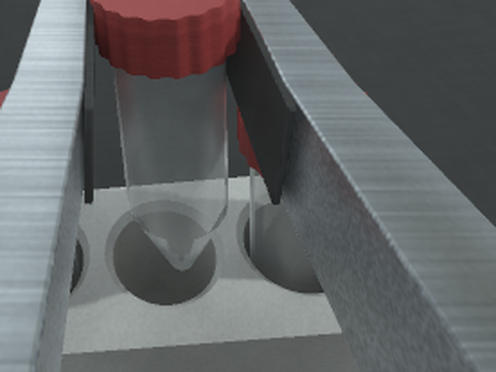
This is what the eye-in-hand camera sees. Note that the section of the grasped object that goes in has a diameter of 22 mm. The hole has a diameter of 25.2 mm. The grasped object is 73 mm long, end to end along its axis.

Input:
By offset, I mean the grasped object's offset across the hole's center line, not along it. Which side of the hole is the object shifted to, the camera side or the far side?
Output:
The camera side, 4 mm.

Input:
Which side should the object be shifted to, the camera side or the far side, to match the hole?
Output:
The far side, 4 mm.

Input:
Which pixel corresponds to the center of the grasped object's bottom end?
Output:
x=181, y=259

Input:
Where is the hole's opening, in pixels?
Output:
x=163, y=249

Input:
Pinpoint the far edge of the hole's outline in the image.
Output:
x=160, y=206

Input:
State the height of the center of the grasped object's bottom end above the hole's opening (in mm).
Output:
2 mm

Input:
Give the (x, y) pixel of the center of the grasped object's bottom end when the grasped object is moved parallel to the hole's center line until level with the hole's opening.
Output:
x=182, y=265

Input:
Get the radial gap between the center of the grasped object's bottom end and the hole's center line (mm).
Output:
6 mm
